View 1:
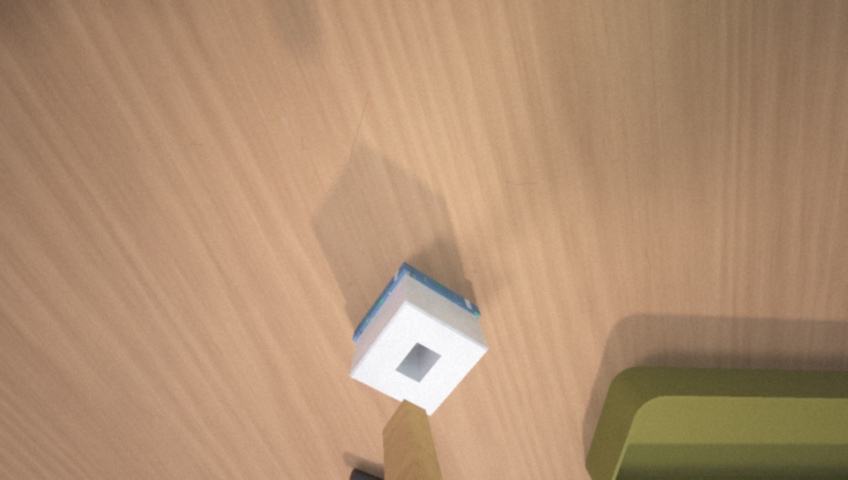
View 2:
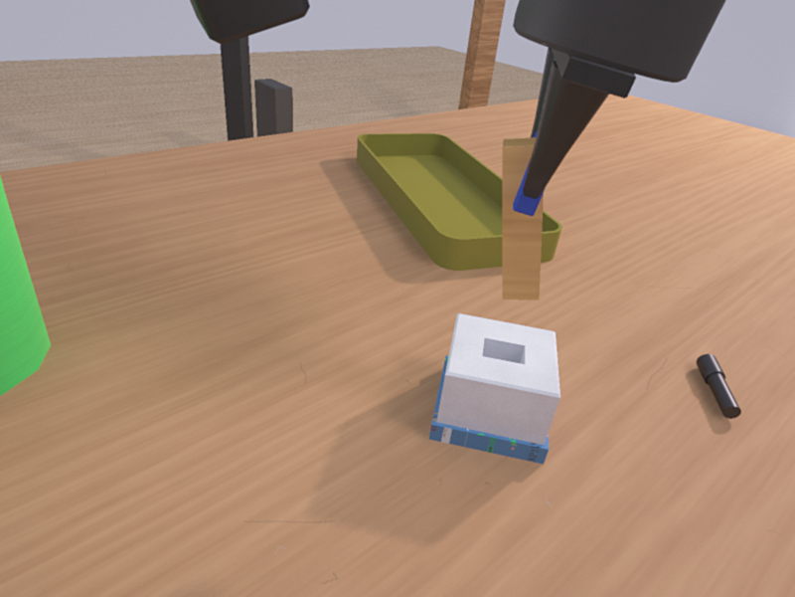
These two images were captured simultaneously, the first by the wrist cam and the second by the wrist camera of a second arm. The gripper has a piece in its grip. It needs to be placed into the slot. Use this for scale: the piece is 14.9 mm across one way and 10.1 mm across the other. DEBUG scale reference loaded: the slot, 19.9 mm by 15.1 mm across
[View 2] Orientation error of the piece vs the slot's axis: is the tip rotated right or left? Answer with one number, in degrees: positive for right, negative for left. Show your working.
Tip at (520, 293)
50 mm back along its center line: (523, 180)
If it were straight, that would be at (549, 181)
The difference has a component of 25.8 px left
At about 2.71 px/mm, that's 25.8 / 2.71 = 9.5 mm
Its tail end leans asin(9.5 / 50) = 11° that way, so its tip points right
Answer: 11

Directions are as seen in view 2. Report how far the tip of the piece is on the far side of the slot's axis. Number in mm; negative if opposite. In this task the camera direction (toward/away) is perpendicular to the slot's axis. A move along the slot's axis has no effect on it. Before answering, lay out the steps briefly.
View 2: tip at (520, 293), slot at (504, 350)
View 1: tip at (404, 419), slot at (418, 363)
Let g be the gap along the axis, d the offset away from view 2's camera, and s the offset to the right in view 2
s ≈ 0.9 mm
In view 2 it looks 25.3 mm out along the axis: 0.81 g + 0.59 d = 25.3
In view 1 it looks -6.7 mm across the axis (right is positive): 0.72 d - 0.7 s = -6.7
Solving: g = 37.4 mm, d = -8.4 mm
Answer: -8.4

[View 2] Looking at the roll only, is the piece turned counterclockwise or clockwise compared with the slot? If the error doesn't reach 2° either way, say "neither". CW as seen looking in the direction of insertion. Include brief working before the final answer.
Across its tip, its midline runs from (502, 293) to (538, 293)
Matched to the slot, that would run from (502, 293) to (538, 293)
So it's rolled about 0°
Answer: neither
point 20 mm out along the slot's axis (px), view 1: (420, 393)
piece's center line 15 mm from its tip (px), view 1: (408, 450)
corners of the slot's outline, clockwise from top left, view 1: (417, 341), (442, 355), (419, 383), (394, 370)
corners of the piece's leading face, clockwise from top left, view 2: (503, 287), (538, 287), (539, 300), (502, 299)
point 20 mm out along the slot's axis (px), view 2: (512, 316)
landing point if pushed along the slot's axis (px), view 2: (503, 361)
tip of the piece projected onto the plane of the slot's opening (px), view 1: (404, 355)

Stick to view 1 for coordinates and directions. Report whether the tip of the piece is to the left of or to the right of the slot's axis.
left

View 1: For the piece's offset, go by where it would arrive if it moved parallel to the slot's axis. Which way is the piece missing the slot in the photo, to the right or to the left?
It's missing it to the left.
